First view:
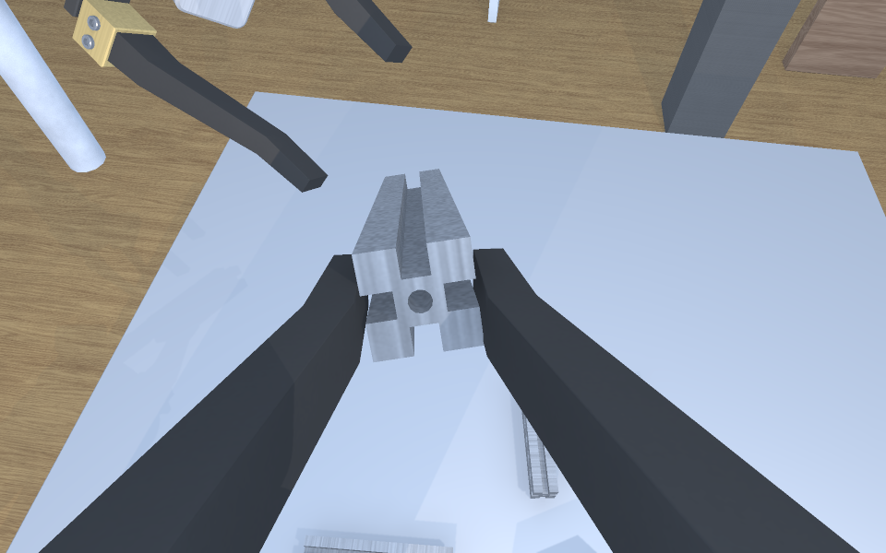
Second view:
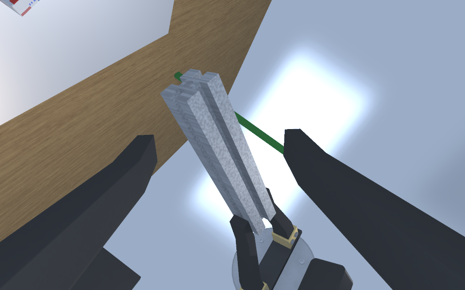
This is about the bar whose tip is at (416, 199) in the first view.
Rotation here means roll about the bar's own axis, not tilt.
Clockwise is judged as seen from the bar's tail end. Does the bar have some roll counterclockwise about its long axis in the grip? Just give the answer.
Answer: yes
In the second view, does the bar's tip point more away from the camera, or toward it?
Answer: toward
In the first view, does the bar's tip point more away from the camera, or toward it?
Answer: away
